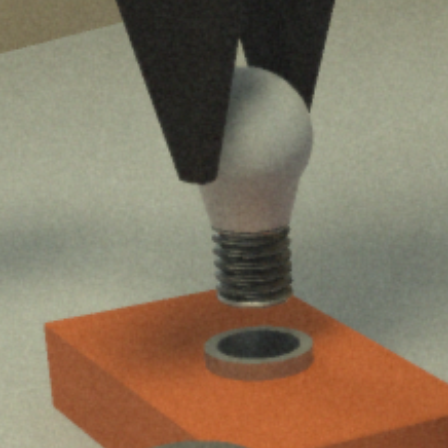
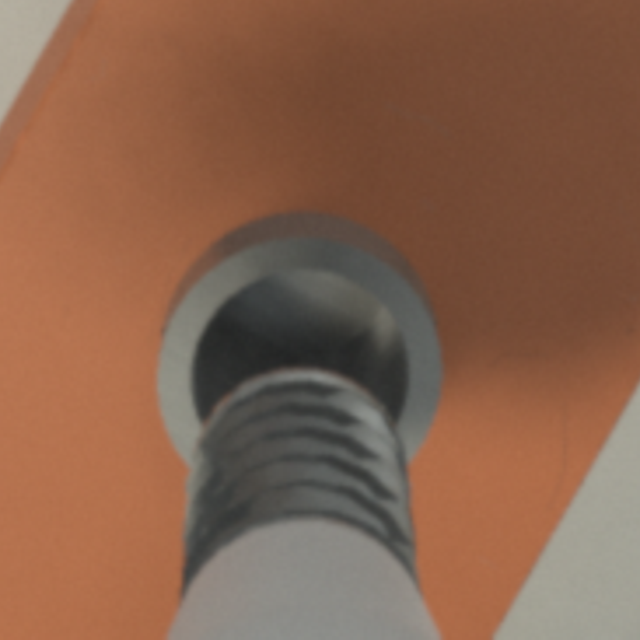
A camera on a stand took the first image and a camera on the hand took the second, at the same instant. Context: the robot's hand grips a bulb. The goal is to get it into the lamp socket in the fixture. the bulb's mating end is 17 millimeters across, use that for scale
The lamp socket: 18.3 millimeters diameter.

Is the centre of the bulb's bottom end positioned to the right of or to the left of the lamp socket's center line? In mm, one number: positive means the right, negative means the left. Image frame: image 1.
-0.2
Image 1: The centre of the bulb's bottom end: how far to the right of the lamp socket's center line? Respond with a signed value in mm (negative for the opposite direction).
-0.2
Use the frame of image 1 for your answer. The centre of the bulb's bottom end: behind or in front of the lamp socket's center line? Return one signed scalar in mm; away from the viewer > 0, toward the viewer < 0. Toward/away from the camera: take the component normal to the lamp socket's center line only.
-0.3
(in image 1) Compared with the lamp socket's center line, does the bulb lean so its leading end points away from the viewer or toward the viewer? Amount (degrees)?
0°
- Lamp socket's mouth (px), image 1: [258, 344]
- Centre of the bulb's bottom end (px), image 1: [254, 296]
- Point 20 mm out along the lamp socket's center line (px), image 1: [253, 255]
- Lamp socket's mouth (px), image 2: [300, 377]
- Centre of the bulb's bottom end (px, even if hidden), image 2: [298, 468]
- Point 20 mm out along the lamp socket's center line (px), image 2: [304, 554]
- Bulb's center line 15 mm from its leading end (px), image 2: [300, 621]
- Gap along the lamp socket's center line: 11.0 mm
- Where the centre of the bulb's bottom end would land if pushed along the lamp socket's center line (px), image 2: [296, 377]
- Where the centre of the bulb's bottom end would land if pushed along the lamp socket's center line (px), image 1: [257, 344]
